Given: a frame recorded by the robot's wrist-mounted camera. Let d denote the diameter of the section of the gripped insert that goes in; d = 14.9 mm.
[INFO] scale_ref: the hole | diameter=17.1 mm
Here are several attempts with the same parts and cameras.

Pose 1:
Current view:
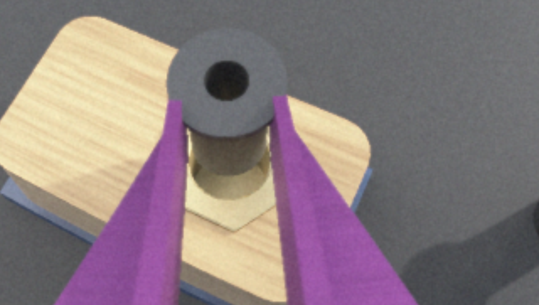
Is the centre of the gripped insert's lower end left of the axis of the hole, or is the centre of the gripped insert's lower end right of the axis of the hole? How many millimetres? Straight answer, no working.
0.0 mm
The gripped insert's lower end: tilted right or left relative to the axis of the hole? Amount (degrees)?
0 degrees
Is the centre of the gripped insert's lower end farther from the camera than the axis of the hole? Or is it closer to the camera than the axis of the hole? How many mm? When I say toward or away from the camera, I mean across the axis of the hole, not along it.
0.0 mm
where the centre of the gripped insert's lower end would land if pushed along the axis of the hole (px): (229, 159)

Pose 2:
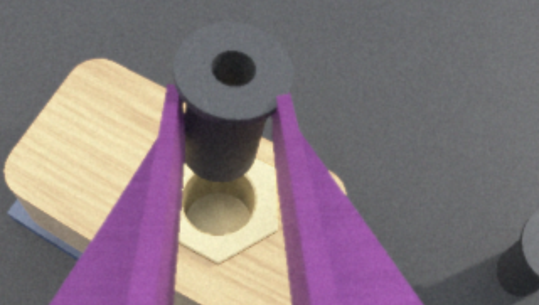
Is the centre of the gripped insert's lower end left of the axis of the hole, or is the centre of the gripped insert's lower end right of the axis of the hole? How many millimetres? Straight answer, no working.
0.0 mm
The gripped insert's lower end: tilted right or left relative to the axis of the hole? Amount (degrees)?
5 degrees left
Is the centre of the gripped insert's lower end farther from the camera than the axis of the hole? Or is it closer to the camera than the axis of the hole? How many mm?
0.4 mm closer
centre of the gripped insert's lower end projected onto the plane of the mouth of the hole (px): (218, 200)
